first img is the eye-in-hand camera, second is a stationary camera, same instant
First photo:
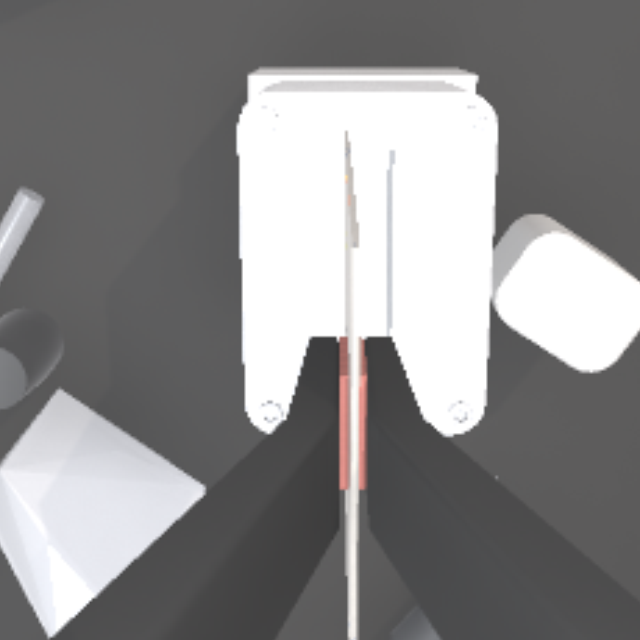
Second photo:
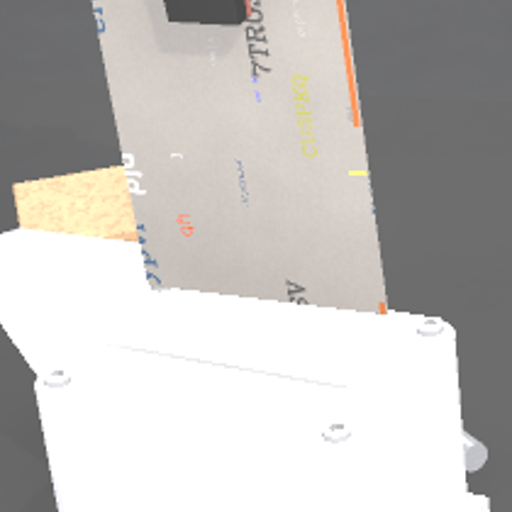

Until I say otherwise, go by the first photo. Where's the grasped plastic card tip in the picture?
(345, 268)

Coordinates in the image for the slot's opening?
(389, 282)

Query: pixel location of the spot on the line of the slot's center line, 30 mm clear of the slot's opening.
(398, 324)

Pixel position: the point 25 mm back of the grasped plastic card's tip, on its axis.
(347, 309)

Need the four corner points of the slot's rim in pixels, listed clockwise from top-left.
(387, 155), (394, 155), (390, 401), (383, 401)

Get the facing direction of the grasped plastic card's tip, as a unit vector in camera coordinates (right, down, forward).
[0.00, -0.31, 0.95]

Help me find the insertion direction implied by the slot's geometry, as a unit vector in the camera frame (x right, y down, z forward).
[0.00, -0.27, 0.96]

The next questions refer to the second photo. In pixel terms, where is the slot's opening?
(223, 365)

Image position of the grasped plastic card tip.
(264, 299)

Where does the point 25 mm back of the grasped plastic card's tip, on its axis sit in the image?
(245, 184)

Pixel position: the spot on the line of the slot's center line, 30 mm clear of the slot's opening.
(204, 230)

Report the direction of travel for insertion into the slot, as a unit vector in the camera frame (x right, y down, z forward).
[0.10, 0.85, 0.51]

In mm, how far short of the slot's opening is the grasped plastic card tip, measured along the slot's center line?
11.0 mm

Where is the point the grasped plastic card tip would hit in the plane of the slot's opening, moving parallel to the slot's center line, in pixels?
(270, 347)

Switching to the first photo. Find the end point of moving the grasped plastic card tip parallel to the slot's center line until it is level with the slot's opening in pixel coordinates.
(345, 255)

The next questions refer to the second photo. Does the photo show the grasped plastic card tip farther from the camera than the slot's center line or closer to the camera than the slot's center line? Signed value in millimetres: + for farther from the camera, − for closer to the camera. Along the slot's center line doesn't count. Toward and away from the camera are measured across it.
4.6

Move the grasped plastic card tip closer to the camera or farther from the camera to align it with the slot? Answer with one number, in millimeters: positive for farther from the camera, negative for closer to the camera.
-4.6

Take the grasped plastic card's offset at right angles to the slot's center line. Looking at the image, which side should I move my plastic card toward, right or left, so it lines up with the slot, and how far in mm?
Left, 9.7 mm

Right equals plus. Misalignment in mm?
9.7 mm

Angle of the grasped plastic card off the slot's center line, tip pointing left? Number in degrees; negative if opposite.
-2

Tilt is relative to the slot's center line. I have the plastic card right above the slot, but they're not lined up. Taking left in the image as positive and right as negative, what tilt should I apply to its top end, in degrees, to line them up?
-2°

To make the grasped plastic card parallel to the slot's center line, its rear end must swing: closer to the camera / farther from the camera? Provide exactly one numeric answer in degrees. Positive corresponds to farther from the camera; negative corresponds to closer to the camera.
-1

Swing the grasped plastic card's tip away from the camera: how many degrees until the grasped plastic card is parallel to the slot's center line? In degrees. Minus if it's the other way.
1

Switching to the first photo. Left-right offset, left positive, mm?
9.1 mm
